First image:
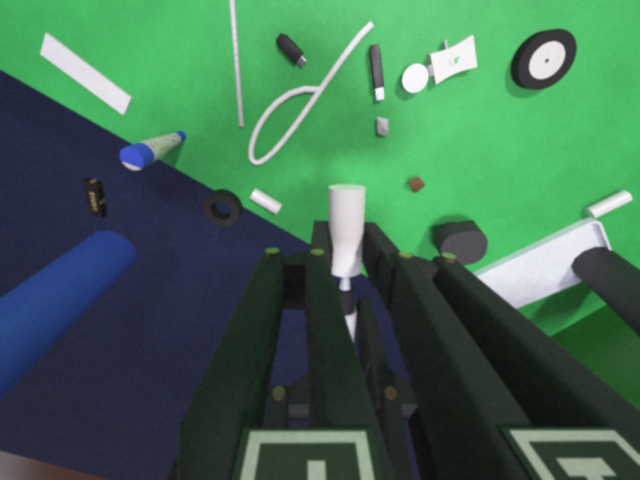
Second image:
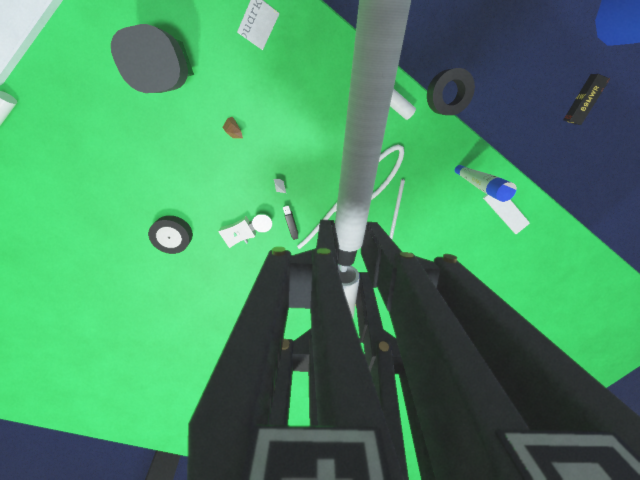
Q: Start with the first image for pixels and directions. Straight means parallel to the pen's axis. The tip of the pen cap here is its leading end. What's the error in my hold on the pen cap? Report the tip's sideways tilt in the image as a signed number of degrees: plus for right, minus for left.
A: 3°

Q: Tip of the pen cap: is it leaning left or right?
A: Right.

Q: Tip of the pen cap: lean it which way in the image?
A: Left

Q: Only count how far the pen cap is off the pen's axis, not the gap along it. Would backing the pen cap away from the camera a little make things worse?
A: No

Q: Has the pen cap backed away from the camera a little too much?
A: No

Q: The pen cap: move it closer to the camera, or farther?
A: Farther
